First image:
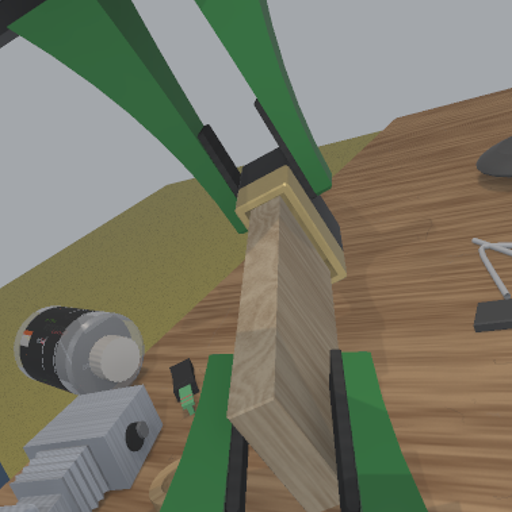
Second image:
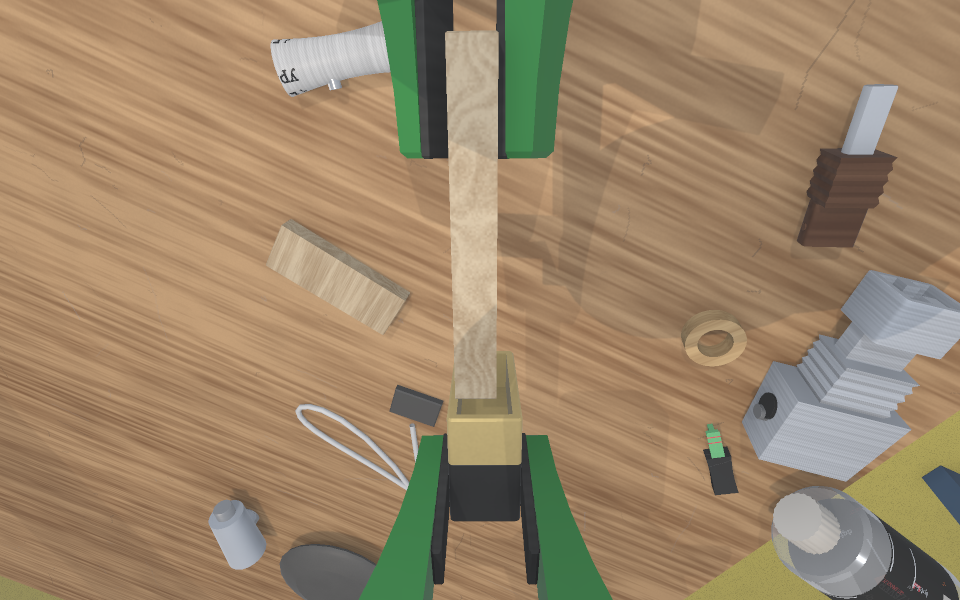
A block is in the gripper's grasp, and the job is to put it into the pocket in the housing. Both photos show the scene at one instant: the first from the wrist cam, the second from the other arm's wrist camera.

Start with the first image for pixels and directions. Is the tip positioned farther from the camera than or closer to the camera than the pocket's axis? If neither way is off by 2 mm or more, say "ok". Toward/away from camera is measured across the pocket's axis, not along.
closer

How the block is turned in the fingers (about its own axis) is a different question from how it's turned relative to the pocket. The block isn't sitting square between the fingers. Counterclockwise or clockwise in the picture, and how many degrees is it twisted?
Counterclockwise, 29.5°

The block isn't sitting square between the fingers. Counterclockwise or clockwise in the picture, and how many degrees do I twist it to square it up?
Clockwise, 29.5°
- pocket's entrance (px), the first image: x=292, y=244
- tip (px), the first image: x=291, y=240
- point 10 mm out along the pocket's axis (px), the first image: x=292, y=268
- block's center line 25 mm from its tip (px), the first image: x=291, y=309
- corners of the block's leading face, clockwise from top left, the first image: x=250, y=209, x=279, y=194, x=330, y=270, x=302, y=283
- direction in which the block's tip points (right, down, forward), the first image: [0.00, -0.42, 0.91]
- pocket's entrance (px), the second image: x=484, y=380
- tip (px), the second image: x=476, y=370
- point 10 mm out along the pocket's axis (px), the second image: x=484, y=337
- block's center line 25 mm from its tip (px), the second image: x=475, y=250
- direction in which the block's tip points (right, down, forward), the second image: [0.01, 0.94, 0.33]
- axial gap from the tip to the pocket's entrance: 0.0041 m
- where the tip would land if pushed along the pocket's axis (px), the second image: x=476, y=388
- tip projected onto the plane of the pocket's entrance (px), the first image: x=291, y=231
